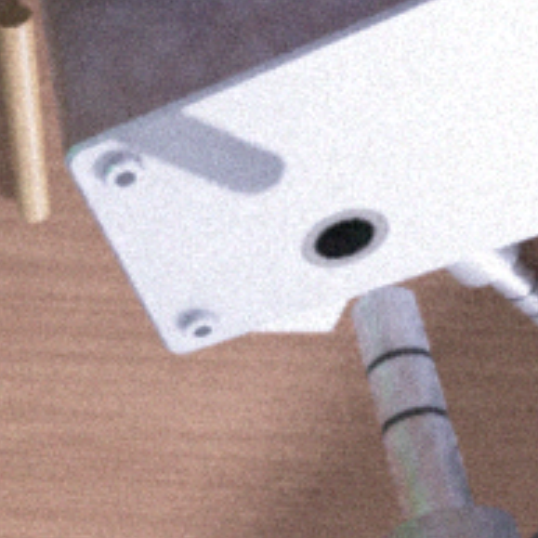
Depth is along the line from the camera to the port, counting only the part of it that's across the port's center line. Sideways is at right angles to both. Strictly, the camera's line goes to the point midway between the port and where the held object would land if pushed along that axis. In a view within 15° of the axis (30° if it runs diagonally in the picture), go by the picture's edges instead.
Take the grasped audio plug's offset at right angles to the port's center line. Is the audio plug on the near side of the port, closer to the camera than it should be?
Yes
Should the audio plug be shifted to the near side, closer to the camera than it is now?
No
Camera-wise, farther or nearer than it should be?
Nearer
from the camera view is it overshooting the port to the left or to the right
to the right
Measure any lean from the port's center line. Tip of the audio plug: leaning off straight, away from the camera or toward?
Toward
